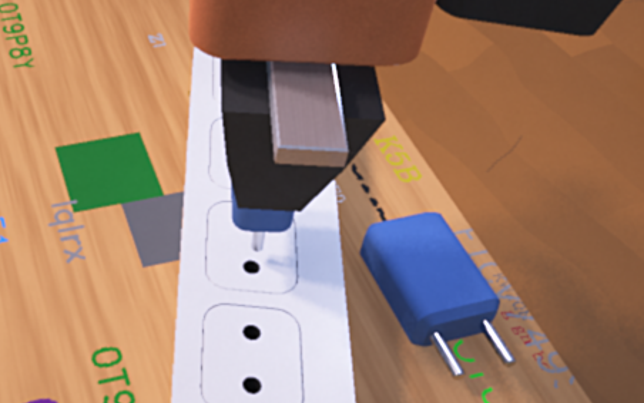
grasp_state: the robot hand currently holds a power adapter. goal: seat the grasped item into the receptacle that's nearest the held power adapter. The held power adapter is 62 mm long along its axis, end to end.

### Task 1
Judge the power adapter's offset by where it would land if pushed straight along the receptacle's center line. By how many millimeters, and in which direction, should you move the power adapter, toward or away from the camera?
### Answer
4 mm toward the camera
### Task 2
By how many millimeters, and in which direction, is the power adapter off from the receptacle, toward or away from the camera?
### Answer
4 mm away from the camera
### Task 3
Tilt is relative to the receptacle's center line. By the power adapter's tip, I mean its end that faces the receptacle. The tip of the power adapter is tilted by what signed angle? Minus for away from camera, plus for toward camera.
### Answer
-7°
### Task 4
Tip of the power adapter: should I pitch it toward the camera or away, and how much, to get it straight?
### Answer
Toward, 7°
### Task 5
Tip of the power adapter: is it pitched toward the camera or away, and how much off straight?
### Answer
Away, 7°
